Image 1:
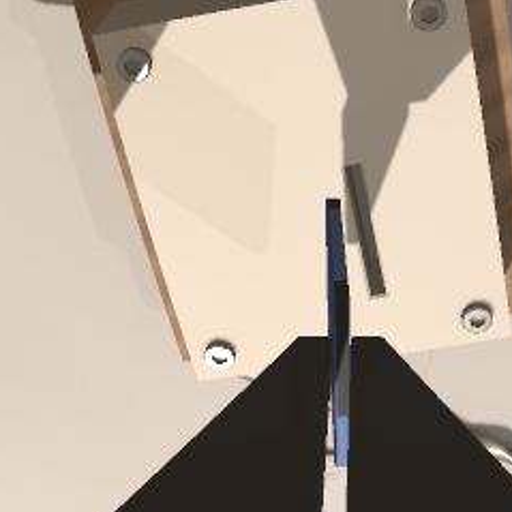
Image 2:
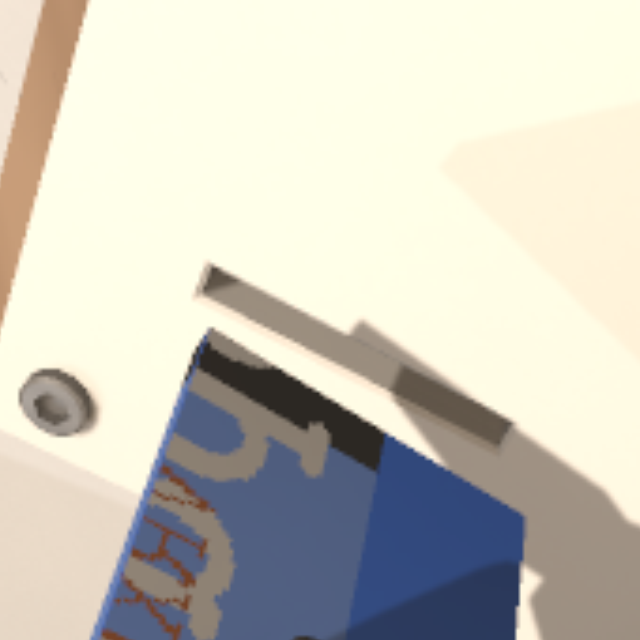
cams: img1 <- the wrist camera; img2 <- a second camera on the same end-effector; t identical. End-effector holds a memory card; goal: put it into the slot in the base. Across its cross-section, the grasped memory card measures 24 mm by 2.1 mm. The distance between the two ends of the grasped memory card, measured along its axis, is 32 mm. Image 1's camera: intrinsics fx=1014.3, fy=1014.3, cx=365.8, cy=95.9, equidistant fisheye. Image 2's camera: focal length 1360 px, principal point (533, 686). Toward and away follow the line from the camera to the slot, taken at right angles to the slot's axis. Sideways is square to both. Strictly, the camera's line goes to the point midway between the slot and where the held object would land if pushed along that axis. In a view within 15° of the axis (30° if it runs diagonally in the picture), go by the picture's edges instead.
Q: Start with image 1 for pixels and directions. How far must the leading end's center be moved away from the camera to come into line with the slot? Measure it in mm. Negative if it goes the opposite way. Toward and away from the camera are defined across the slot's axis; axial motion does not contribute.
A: +1

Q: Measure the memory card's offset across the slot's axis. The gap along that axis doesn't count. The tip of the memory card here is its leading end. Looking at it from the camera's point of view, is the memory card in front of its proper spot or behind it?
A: front

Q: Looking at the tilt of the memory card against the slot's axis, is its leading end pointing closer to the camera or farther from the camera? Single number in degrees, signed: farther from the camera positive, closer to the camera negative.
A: +7

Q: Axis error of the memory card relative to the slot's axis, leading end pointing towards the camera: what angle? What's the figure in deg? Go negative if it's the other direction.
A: -7

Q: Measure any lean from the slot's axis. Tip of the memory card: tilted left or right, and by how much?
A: Left by 3°

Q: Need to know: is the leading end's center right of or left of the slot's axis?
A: left

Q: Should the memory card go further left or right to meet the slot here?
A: right

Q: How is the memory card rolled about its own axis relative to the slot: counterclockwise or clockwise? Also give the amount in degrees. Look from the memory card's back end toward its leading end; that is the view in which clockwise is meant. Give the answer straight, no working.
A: clockwise, 10°

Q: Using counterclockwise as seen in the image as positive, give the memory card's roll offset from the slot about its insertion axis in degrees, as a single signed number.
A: -10
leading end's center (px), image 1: (333, 273)
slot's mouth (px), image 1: (365, 233)
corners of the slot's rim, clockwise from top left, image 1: (343, 167), (359, 165), (386, 294), (370, 297)
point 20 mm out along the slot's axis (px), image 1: (366, 303)
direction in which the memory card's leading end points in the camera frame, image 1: [-0.06, -0.26, 0.96]
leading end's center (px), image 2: (369, 435)
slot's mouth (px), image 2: (359, 362)
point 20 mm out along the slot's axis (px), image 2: (291, 519)
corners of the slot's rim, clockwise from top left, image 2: (210, 268), (512, 425), (497, 450), (199, 297)
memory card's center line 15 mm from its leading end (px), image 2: (335, 600)
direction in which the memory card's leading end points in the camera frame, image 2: [0.05, -0.76, 0.65]
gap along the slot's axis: 14 mm
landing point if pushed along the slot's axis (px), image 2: (410, 329)
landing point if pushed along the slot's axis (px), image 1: (335, 226)

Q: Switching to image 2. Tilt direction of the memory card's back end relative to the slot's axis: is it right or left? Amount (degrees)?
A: right, 6°
